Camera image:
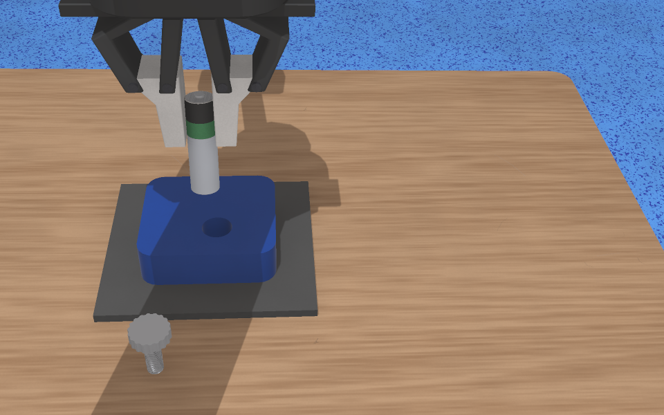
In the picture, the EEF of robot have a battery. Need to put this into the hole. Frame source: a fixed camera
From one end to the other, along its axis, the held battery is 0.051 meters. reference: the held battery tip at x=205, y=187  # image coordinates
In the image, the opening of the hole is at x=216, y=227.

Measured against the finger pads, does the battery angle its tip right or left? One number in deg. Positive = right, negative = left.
-0.1
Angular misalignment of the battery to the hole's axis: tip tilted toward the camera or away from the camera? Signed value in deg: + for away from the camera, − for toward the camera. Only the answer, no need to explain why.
-7.6
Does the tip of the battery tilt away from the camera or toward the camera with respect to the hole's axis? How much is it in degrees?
7.6° toward
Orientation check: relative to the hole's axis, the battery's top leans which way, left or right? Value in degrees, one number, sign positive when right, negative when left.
0.8
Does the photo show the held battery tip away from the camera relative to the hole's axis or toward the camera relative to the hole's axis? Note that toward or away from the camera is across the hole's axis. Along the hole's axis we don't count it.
Away
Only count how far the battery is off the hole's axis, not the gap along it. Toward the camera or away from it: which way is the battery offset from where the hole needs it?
Away
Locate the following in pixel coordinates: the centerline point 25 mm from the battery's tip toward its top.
x=202, y=143
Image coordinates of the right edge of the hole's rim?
x=232, y=226
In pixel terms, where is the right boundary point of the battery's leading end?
x=219, y=187
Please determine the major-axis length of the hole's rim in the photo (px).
30
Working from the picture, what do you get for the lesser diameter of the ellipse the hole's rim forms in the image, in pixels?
20
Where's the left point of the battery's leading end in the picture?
x=191, y=188
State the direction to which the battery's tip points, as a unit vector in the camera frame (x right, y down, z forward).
[-0.03, 0.84, 0.53]
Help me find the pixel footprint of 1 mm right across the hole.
1.9
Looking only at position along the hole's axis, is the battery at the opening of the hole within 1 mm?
No
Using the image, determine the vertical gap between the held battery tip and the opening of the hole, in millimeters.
25
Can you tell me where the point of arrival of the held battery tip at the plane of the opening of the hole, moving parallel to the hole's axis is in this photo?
x=208, y=225
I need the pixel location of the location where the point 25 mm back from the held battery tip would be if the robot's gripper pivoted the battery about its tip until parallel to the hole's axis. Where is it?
x=202, y=147
